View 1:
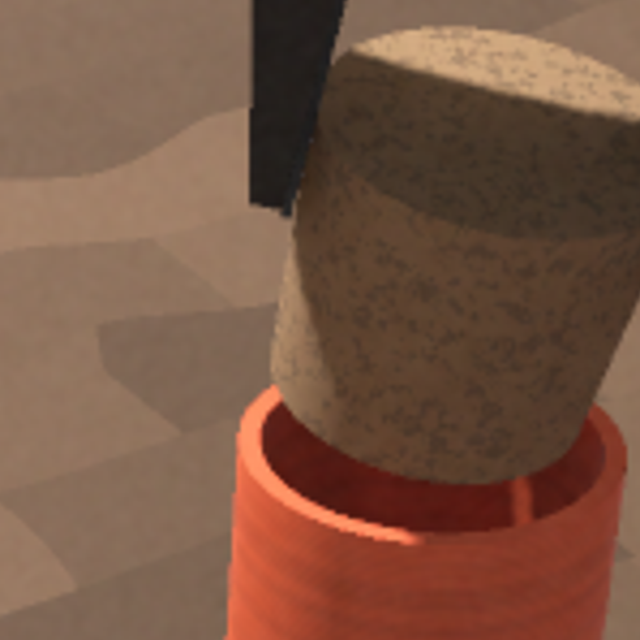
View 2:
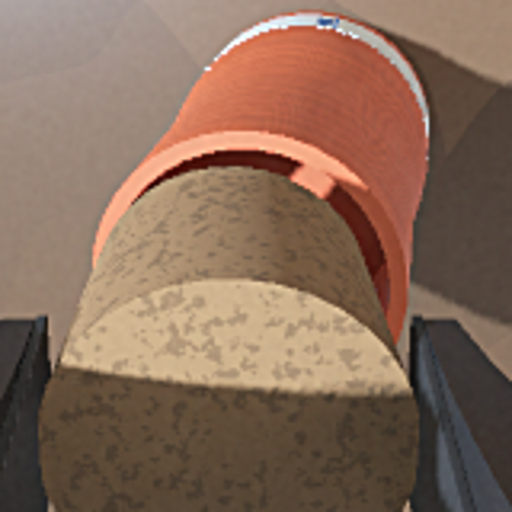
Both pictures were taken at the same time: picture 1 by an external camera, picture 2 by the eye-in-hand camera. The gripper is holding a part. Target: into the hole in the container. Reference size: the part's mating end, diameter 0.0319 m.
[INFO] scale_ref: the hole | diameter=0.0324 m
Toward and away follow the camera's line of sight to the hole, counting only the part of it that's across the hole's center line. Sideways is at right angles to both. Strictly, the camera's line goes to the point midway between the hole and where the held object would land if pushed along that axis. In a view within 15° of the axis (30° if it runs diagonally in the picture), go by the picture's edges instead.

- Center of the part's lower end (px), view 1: (426, 384)
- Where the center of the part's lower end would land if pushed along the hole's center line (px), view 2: (238, 273)
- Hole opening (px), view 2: (247, 285)
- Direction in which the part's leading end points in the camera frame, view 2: [0.00, -0.37, 0.93]
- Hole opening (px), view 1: (430, 443)
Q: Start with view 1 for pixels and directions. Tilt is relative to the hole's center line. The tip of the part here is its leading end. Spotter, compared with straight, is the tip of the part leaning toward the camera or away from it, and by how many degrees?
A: Away from the camera, 6°
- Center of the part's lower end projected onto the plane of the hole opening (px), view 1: (421, 435)
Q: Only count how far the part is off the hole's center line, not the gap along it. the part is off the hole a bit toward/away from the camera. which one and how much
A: away, 1.4 mm
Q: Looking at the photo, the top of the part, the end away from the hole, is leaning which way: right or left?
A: right
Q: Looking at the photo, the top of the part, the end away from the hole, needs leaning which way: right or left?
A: left
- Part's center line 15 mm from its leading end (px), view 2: (229, 366)
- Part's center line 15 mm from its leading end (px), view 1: (465, 254)
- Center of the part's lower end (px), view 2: (230, 292)
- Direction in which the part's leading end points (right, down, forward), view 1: [-0.07, 0.72, 0.69]
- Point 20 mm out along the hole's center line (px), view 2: (216, 361)
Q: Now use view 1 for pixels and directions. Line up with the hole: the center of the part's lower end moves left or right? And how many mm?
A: 1.0 mm right
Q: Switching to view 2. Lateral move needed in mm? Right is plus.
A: 1.4 mm
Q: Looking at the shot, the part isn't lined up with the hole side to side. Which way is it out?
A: Left
